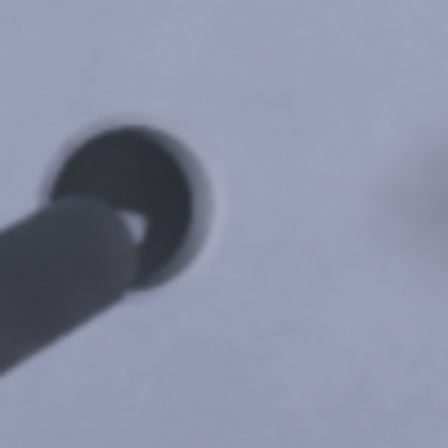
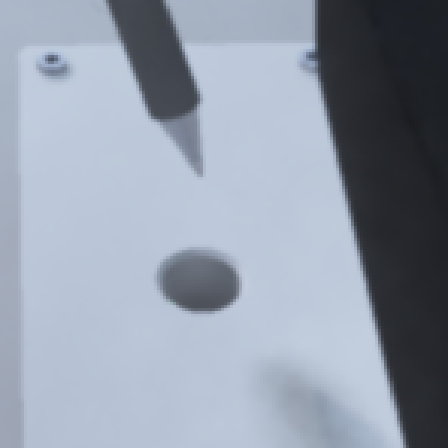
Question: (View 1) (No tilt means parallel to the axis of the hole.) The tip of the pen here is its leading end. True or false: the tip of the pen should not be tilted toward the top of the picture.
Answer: True

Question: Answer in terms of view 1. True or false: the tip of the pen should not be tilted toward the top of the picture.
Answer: True

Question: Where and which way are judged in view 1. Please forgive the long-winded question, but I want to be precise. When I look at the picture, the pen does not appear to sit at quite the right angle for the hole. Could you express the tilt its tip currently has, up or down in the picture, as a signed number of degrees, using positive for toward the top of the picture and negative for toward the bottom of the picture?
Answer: +10.7°

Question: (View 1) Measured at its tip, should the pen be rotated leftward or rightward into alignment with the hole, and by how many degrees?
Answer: Leftward, 22.7°

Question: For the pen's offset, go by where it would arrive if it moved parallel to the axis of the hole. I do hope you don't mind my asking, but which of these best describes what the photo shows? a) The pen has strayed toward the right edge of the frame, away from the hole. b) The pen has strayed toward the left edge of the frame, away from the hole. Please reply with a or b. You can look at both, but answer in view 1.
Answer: b

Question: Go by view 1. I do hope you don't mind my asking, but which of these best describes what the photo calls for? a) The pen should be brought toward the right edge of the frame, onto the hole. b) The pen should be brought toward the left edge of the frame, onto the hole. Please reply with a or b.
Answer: a

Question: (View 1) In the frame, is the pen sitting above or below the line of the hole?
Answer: Below

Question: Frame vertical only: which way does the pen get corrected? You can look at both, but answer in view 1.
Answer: Toward the top

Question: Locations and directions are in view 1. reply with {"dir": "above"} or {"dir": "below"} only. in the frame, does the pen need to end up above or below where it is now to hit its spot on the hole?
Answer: {"dir": "above"}
